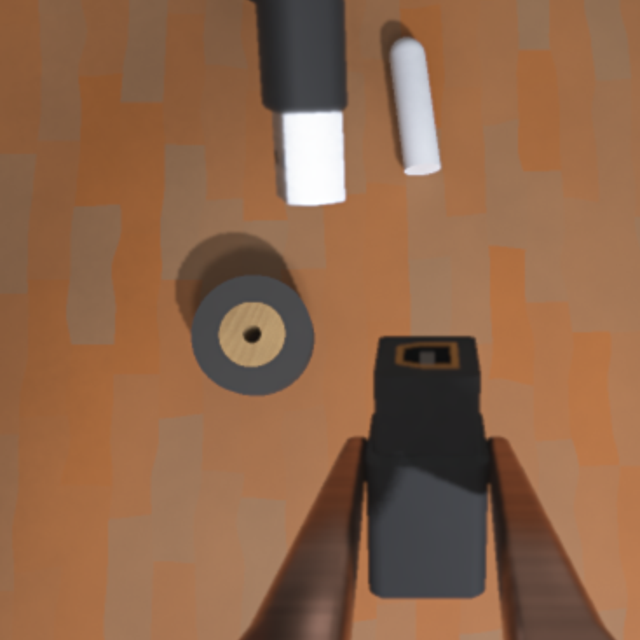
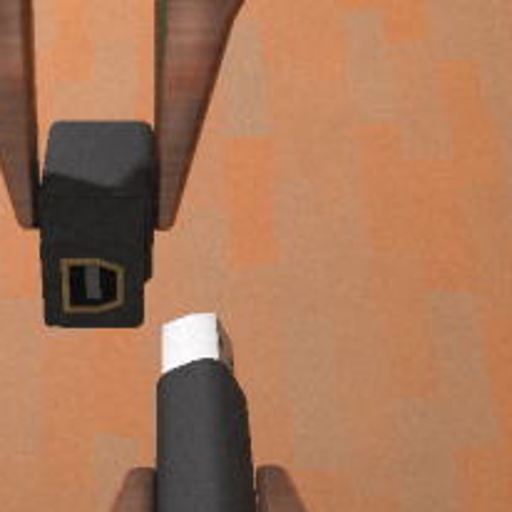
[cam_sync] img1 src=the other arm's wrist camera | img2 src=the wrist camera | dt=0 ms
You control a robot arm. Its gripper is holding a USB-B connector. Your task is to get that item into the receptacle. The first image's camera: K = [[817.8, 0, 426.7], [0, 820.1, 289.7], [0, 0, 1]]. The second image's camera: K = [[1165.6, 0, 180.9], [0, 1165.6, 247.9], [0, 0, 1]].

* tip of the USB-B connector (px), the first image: (308, 198)
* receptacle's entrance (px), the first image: (427, 354)
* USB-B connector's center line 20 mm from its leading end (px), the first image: (301, 44)
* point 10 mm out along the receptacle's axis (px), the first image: (427, 294)
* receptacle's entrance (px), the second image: (92, 285)
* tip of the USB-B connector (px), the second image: (199, 336)
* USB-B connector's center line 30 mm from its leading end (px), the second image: (206, 492)
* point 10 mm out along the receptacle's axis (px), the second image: (89, 323)
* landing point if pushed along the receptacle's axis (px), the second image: (194, 228)
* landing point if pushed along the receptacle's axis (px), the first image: (316, 383)
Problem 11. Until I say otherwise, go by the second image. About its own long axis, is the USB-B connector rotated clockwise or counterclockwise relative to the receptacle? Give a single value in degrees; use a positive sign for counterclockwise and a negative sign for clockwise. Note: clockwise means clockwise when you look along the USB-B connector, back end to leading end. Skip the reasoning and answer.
26
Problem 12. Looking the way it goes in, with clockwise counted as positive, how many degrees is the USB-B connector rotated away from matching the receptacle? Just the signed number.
-26
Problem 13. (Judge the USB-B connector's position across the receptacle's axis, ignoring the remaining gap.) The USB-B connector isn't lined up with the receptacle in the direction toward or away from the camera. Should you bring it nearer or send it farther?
Farther
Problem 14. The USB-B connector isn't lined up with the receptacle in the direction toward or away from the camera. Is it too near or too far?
Too near
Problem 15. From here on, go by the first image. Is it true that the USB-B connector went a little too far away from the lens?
No
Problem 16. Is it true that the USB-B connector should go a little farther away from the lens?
Yes
